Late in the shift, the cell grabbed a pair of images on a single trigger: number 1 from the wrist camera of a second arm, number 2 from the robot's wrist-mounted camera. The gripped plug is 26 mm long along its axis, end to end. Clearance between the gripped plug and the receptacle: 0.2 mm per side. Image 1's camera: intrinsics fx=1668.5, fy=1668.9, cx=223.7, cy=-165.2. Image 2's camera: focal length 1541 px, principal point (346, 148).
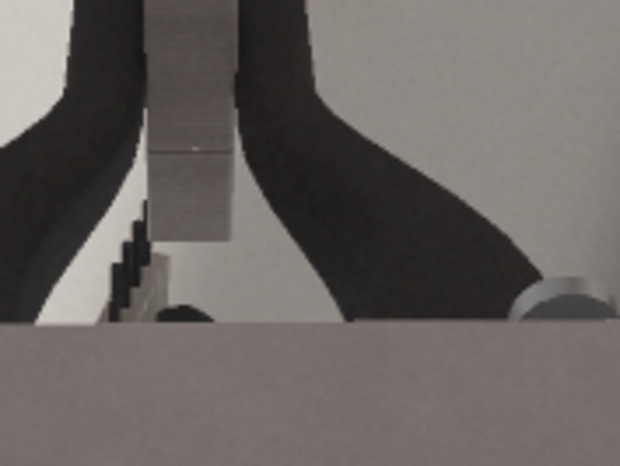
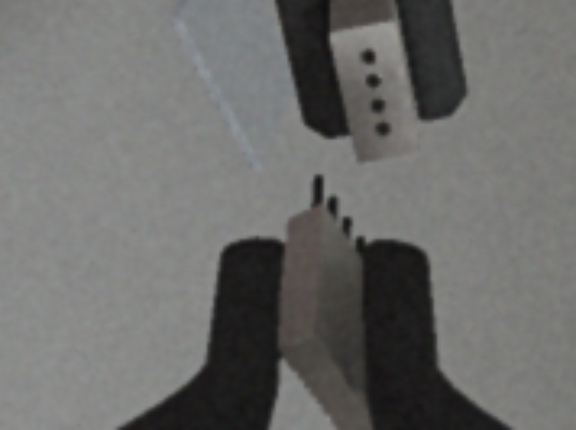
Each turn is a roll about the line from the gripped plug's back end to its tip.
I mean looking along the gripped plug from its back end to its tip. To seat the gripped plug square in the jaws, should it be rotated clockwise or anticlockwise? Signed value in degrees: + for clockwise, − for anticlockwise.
31

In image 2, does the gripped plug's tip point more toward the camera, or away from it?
Away
